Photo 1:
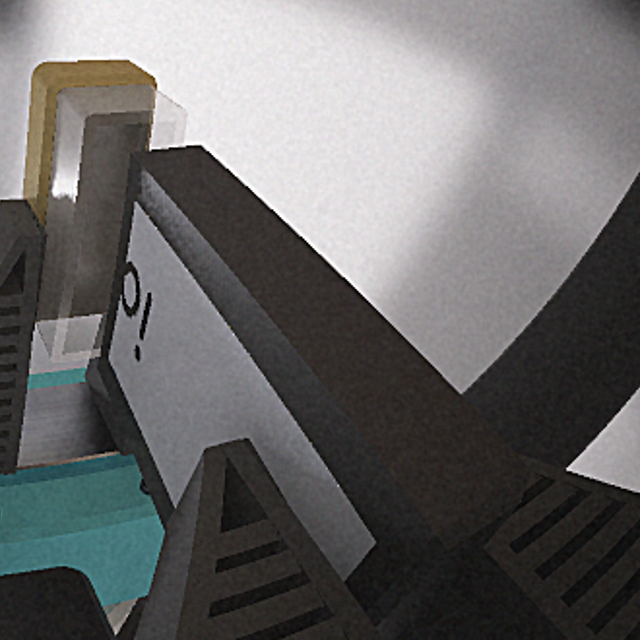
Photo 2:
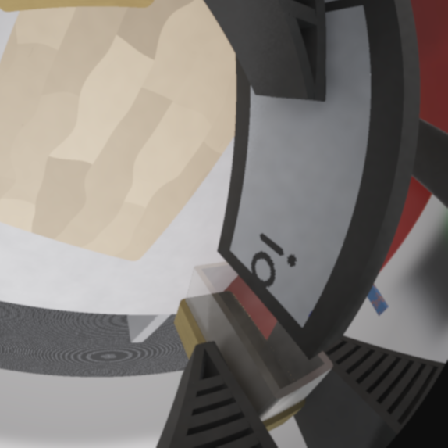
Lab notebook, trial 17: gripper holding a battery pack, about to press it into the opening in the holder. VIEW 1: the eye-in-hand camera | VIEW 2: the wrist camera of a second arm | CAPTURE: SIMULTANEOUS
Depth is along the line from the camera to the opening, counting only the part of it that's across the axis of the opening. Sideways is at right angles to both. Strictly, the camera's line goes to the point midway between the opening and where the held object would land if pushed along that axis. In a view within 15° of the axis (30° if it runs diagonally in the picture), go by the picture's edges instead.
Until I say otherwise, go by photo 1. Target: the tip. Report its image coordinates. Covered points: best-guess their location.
[144, 262]

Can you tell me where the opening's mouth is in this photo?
[118, 247]

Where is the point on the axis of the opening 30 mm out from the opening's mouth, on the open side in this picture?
[204, 368]

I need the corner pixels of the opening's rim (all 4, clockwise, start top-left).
[96, 126], [176, 120], [132, 343], [62, 353]

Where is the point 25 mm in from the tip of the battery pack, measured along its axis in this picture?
[213, 369]

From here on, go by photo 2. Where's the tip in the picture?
[272, 294]

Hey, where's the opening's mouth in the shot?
[257, 312]

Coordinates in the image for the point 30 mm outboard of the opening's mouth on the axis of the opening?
[298, 189]

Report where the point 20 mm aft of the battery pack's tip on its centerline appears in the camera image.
[300, 215]

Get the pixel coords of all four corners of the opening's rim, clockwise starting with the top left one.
[201, 269], [238, 262], [324, 363], [280, 389]

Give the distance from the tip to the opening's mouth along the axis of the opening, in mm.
5

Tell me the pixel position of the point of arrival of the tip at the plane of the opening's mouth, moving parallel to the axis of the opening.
[265, 310]

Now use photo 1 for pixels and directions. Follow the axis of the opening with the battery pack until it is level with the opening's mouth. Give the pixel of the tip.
[132, 246]

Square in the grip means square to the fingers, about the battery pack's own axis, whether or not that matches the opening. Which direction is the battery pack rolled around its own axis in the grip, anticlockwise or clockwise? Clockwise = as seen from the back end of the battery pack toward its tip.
Anticlockwise

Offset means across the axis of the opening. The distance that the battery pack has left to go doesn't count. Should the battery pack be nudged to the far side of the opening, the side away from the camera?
No

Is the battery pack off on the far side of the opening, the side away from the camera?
Yes

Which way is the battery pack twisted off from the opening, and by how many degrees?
Counterclockwise, 2°

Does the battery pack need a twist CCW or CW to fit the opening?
It needs a 2° twist CW.

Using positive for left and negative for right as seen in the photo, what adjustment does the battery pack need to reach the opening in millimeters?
+2 mm

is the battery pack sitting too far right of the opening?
yes
